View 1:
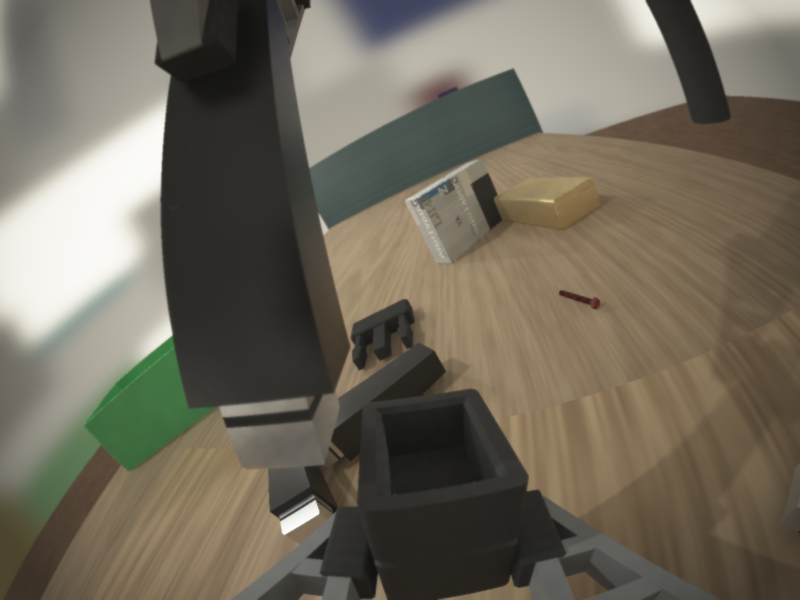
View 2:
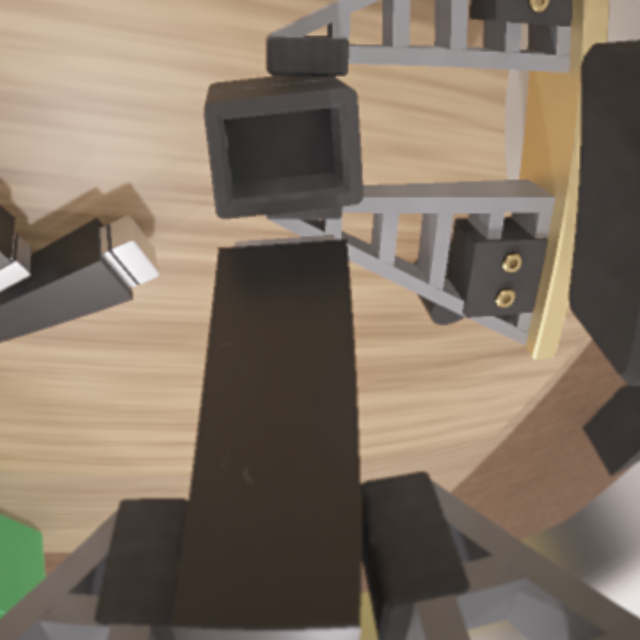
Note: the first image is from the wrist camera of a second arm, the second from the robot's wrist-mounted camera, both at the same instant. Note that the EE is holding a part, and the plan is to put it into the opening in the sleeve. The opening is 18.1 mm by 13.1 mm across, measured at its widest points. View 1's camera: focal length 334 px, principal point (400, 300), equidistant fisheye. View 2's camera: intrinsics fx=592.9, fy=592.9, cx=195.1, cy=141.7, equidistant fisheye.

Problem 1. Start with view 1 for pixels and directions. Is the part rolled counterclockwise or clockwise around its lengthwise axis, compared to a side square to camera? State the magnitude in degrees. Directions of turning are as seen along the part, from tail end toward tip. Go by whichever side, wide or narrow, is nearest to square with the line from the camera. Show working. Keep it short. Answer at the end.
Across its tip, its midline runs from (264, 440) to (332, 434)
Square to the camera, that would run from (262, 447) to (331, 428)
So it's rolled about 22° clockwise
Final answer: 22° clockwise

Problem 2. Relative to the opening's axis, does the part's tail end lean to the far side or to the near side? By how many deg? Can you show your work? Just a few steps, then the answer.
If it were straight, the part would be seen about 57° from end-on
It's seen about 64° from end-on
Its tail end leans 64 - 57 = 7° to the far side, so its tip points to the near side
Final answer: 7° to the far side

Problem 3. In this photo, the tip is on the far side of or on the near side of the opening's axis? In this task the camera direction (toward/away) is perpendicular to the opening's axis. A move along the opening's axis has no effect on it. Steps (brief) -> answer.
View 1: tip at (297, 438), opening at (430, 437)
View 2: tip at (286, 266), opening at (286, 155)
Let g be the gap along the axis, d the offset away from view 1's camera, and s the offset to the right in view 1
s ≈ -18.0 mm
In view 1 it looks 0.7 mm out along the axis: 0.8 g + 0.58 d + 0.14 s = 0.7
In view 2 it looks -6.3 mm across the axis (right is positive): -0.99 d + 0.13 s = -6.3
Solving: g = 1.1 mm, d = 4.0 mm
Final answer: far side

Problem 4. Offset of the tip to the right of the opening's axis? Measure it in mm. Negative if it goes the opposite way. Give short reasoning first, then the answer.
Tip at (297, 438), opening at (430, 437)
Gap along the axis ≈ 1.2 mm
Pushed straight in, it lands at (299, 444)
Its miss has a component of 131.9 px left
Scale that way ≈ 7.31 px/mm
Offset = 131.9 / 7.31 = 18.0 mm
Final answer: -18.0
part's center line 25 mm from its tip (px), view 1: (253, 259)
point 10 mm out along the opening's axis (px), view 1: (425, 372)
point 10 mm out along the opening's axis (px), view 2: (292, 172)
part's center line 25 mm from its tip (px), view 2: (285, 359)
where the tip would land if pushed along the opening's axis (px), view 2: (286, 263)
